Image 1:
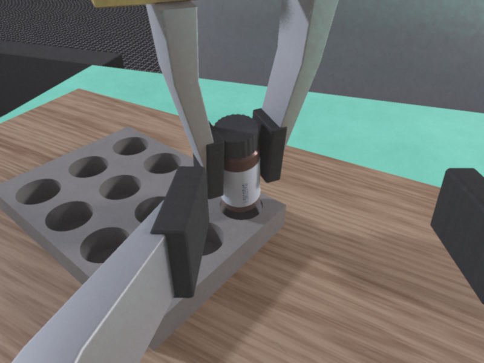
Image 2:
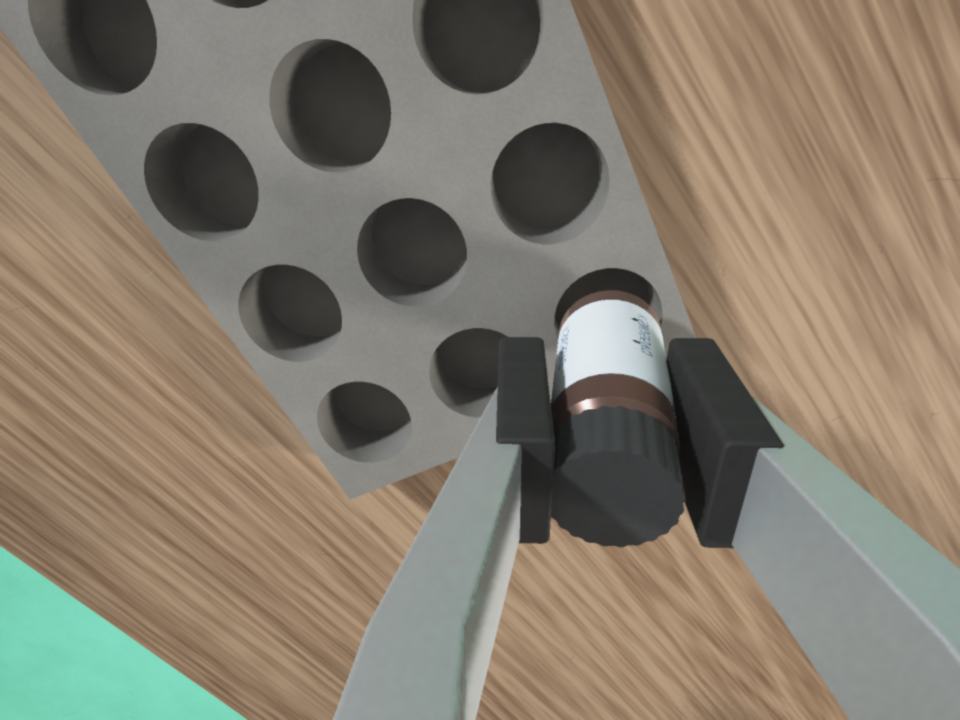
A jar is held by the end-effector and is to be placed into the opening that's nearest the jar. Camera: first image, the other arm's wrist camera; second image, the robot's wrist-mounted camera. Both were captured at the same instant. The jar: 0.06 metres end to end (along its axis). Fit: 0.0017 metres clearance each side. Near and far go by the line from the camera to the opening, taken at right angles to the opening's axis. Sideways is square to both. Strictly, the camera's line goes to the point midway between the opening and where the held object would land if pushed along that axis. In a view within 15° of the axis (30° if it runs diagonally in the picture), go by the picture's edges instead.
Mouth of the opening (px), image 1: (241, 205)
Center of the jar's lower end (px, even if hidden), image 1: (240, 198)
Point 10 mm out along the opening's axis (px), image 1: (241, 193)
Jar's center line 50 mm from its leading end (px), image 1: (236, 141)
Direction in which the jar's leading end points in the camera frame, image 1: [0.05, 0.68, 0.73]
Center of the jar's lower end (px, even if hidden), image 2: (609, 331)
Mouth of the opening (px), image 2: (607, 319)
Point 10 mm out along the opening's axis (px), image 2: (613, 334)
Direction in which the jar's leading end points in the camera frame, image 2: [0.17, -0.55, 0.82]
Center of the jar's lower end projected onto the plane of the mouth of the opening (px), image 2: (605, 321)
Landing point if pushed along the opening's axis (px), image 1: (240, 206)
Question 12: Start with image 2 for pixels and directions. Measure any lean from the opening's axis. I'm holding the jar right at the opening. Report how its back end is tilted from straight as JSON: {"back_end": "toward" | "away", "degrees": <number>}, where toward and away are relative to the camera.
{"back_end": "away", "degrees": 4}
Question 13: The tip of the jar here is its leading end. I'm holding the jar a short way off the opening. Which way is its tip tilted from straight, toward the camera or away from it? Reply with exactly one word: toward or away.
toward
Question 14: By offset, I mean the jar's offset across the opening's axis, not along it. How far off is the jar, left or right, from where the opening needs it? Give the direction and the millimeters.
0.8 mm left
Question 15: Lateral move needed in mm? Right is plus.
0.8 mm
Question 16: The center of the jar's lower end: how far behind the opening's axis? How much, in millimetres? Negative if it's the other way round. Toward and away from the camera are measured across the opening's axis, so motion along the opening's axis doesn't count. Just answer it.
+0.3
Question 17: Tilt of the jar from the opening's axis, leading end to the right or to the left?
Right
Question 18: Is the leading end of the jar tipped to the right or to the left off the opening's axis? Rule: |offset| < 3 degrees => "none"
Right
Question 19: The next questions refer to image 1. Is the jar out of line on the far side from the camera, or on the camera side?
On the camera side, 0.8 mm.
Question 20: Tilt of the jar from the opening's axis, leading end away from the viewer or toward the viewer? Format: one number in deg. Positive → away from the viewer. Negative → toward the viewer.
+10
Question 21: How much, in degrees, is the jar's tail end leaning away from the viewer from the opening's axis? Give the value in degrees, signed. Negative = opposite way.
-10
